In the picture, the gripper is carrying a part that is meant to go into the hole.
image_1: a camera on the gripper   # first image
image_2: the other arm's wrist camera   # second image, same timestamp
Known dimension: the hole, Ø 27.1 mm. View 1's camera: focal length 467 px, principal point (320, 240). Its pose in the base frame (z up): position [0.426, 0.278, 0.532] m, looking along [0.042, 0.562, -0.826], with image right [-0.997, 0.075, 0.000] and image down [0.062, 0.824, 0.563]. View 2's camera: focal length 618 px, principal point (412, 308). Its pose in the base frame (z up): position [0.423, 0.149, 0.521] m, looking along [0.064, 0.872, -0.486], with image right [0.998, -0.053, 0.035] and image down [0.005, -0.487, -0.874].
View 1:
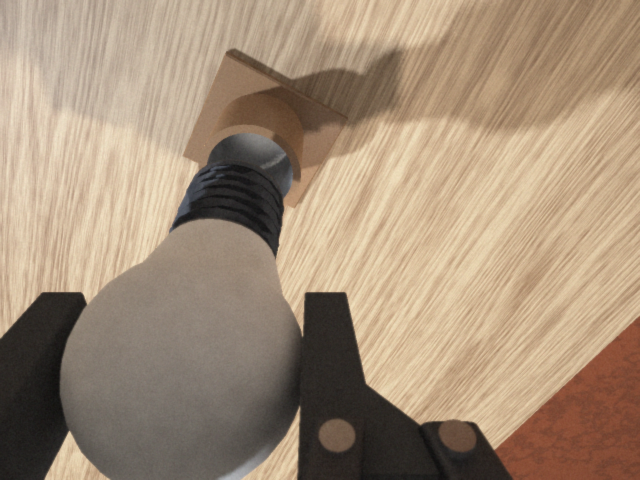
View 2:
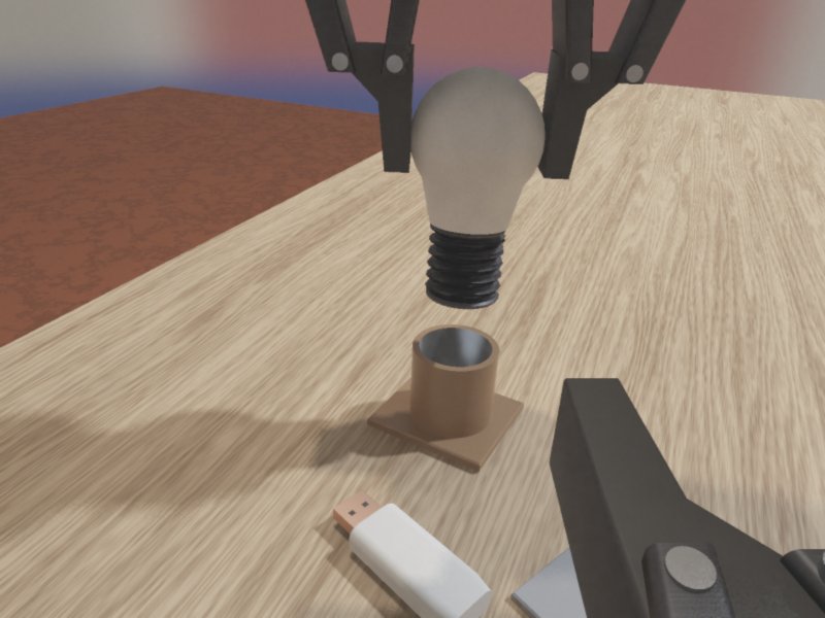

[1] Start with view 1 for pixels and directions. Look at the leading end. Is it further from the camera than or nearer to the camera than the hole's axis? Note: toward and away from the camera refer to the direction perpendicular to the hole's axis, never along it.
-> Nearer
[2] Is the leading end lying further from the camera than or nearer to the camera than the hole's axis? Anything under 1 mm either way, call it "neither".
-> Nearer
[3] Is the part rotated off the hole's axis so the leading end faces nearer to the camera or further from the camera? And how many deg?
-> Nearer, 6°
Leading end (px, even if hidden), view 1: (237, 198)
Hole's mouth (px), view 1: (249, 173)
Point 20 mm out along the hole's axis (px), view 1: (241, 205)
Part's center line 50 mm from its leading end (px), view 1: (195, 352)
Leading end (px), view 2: (461, 295)
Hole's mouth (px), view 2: (455, 346)
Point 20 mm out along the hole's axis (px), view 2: (459, 298)
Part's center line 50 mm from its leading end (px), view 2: (475, 148)
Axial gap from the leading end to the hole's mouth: 23.5 mm
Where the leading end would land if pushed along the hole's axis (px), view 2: (456, 352)
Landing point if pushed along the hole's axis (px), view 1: (248, 161)
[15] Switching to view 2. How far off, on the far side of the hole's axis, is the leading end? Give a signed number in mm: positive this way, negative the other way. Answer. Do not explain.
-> -4.3
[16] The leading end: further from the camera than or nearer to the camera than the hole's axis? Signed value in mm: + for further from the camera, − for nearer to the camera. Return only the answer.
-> -4.3
